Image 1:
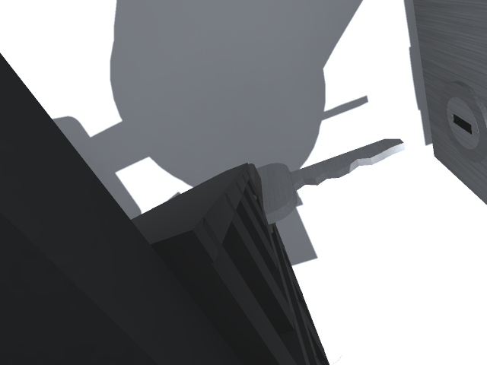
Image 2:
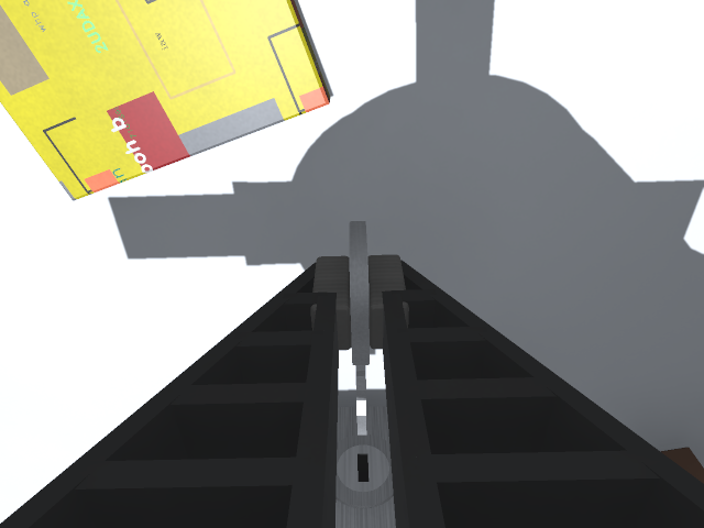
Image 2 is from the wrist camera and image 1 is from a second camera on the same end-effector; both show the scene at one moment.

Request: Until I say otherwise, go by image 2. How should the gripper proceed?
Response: It's lined up and straight, so guide it straight in.
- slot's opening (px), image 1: (461, 123)
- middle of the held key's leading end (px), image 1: (402, 144)
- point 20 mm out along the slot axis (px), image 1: (380, 152)
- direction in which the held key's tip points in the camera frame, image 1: [0.92, -0.33, -0.21]
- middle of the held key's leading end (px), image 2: (362, 431)
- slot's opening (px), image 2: (363, 467)
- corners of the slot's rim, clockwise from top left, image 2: (357, 453), (367, 453), (368, 481), (357, 482)
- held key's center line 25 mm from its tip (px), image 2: (360, 354)
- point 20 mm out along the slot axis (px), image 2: (361, 415)
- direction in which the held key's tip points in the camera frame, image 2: [0.03, 0.85, 0.53]
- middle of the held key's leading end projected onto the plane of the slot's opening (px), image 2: (363, 467)
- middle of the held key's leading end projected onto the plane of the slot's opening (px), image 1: (461, 123)
